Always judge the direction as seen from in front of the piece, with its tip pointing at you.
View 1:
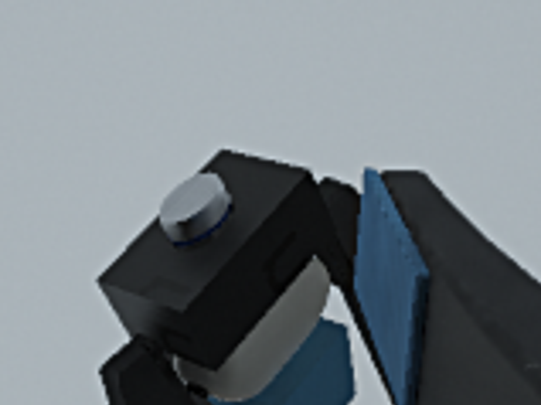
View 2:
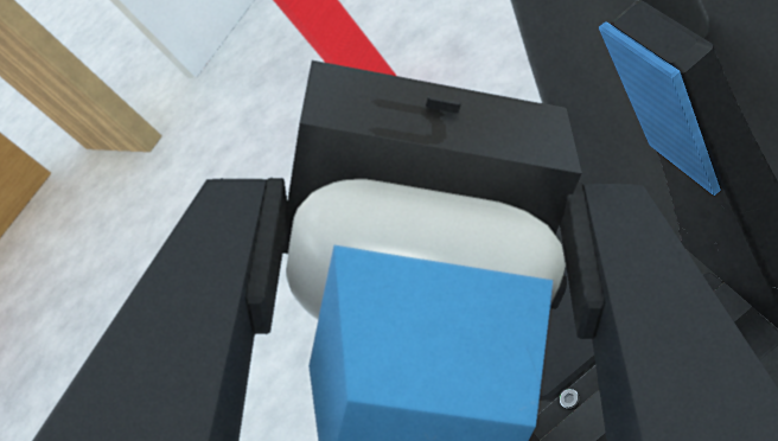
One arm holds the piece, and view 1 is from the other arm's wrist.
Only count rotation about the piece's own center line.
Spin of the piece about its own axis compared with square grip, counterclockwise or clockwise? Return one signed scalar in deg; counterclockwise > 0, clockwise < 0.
+11

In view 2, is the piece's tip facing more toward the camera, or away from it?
away
